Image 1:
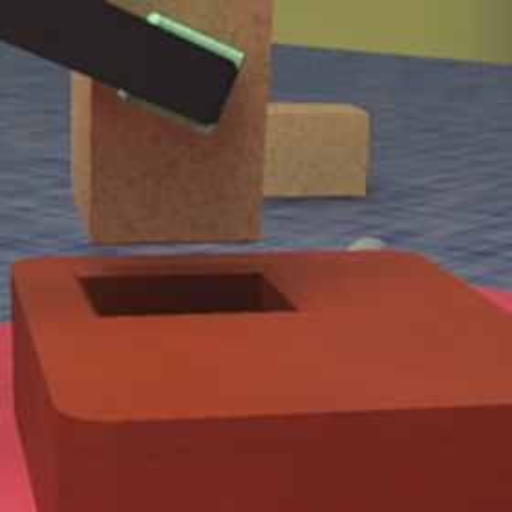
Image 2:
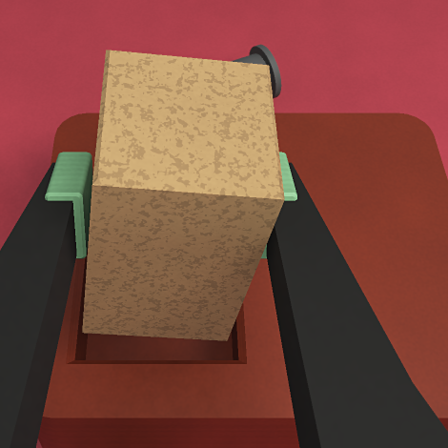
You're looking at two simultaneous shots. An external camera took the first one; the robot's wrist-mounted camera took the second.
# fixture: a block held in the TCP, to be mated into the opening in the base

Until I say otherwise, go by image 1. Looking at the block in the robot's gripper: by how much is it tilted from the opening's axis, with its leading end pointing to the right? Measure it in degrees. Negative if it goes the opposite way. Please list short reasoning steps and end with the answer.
Leading end at (161, 218)
30 mm back along its center line: (167, 43)
If it were straight, that would be at (162, 39)
The difference has a component of 4.3 px to the right
At about 6.07 px/mm, that's 4.3 / 6.07 = 0.7 mm
Its top leans asin(0.7 / 30) = 1° that way, so its leading end points to the left
Final answer: -1

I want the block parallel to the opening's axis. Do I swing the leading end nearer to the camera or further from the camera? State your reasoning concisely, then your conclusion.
If it were straight, the block would be seen about 79° from end-on
It's seen about 72° from end-on
Its top leans 79 - 72 = 7° nearer to the camera, so its leading end points further from the camera
Final answer: Nearer

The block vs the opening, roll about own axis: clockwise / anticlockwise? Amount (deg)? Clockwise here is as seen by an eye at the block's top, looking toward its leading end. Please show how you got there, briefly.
Across its leading end, its midline runs from (84, 219) to (237, 217)
Matched to the opening, that would run from (84, 219) to (237, 217)
So it's rolled about 0°
Final answer: 0°

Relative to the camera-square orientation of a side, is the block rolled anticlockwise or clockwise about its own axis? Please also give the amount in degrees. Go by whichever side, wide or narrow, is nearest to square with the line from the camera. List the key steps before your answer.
Across its leading end, its midline runs from (84, 219) to (237, 217)
Square to the camera, that would run from (83, 215) to (239, 222)
So it's rolled about 10° anticlockwise
Final answer: 10° anticlockwise

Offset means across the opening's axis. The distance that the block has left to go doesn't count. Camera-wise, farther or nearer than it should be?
Nearer
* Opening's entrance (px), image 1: (187, 287)
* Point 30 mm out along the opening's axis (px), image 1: (189, 114)
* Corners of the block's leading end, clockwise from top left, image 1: (75, 196), (222, 194), (254, 243), (93, 245)
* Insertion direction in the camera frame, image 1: [-0.03, 0.94, 0.33]
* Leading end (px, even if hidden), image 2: (156, 273)
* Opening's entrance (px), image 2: (158, 282)
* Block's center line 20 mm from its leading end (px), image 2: (167, 220)
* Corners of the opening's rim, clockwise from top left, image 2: (88, 217), (231, 217), (239, 356), (74, 356)
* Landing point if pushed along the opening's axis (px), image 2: (157, 301)
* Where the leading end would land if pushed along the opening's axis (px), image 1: (161, 288)
